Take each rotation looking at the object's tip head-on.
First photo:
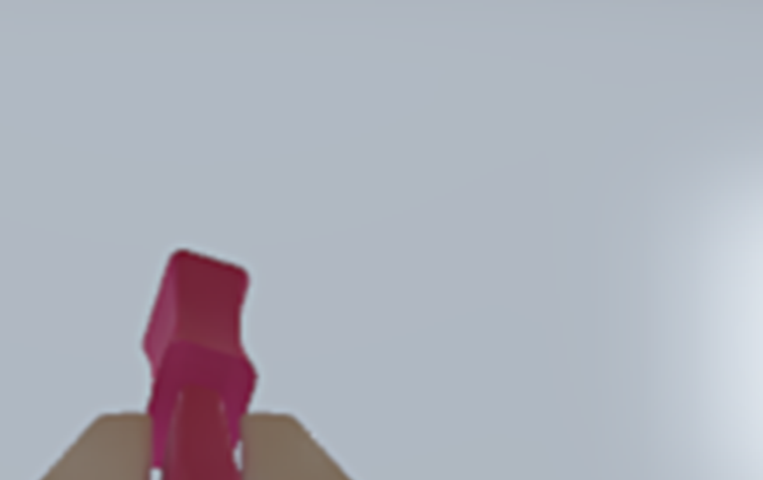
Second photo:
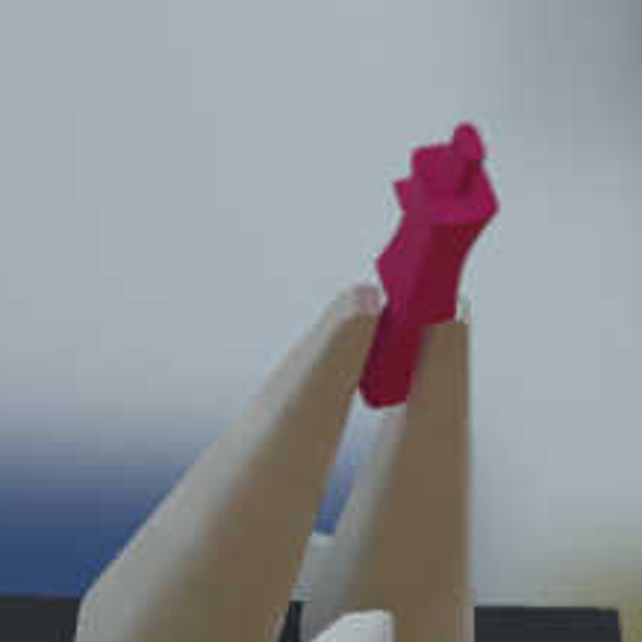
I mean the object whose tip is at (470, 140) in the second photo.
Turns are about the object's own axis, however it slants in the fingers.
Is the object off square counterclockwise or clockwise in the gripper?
counterclockwise
